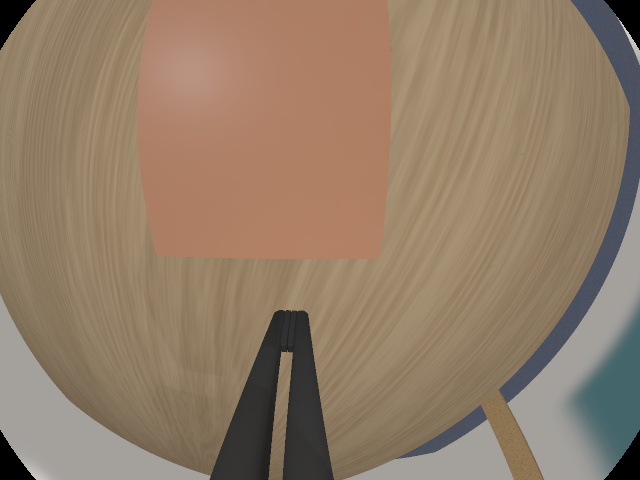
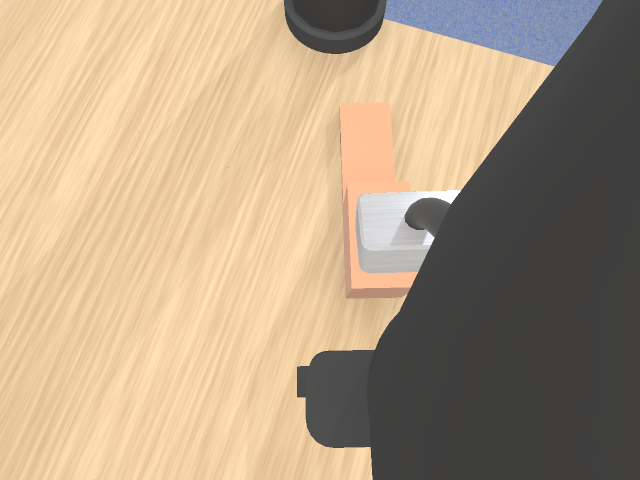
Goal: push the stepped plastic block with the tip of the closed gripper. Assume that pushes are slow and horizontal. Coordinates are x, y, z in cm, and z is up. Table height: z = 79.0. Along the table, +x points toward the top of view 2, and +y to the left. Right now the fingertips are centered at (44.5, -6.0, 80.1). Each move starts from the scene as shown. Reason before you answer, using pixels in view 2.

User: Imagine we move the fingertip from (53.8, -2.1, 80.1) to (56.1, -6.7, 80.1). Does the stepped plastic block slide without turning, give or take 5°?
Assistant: Center of mass: (374, 225)
Path: (323, 238) to (383, 209)
Looking along the push, its line passes 1.0 cm left of the center of mass.
Pushing on the left turns it clockwise.
Answer: No

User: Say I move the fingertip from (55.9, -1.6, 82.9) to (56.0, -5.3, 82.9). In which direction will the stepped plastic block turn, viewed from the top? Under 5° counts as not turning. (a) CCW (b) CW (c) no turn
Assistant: Center of mass: (374, 225)
Path: (316, 198) to (369, 197)
Looking along the push, its line passes 1.5 cm left of the center of mass.
Pushing on the left turns it clockwise.
Answer: b
